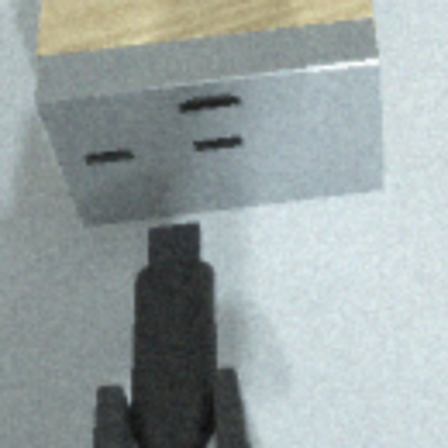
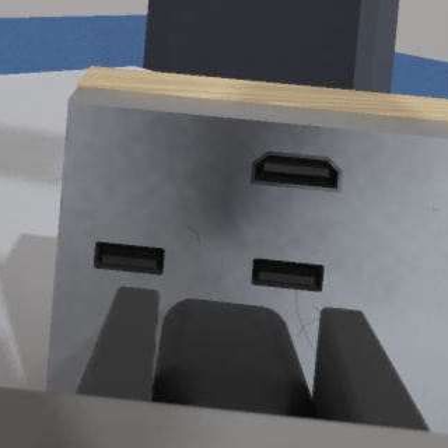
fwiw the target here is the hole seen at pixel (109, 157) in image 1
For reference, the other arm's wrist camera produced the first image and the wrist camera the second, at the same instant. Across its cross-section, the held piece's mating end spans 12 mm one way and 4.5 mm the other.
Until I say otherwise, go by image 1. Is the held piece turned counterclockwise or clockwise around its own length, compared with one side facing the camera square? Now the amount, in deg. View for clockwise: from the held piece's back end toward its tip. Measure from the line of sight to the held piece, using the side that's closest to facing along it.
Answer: Unclear from this view: probably between 2° clockwise and 29° counterclockwise. A closer look or another angle would help.
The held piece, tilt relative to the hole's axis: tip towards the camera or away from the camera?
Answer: Away
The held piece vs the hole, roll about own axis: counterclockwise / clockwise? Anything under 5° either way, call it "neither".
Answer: neither
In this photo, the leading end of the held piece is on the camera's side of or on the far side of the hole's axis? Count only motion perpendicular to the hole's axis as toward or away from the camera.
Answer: Camera's side
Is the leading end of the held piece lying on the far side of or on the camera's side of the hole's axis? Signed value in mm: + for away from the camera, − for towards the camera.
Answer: -3.1
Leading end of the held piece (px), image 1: [175, 230]
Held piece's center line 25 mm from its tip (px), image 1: [174, 325]
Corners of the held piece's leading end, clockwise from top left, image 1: [148, 227], [199, 220], [201, 233], [151, 239]
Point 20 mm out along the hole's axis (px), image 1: [106, 231]
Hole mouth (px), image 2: [129, 258]
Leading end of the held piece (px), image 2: [223, 316]
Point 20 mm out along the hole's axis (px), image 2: [116, 302]
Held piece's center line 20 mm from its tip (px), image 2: [226, 351]
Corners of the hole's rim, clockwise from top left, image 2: [95, 241], [165, 248], [162, 275], [93, 268]
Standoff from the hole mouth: 22.0 mm
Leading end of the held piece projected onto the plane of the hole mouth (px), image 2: [223, 266]
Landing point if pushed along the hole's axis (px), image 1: [174, 148]
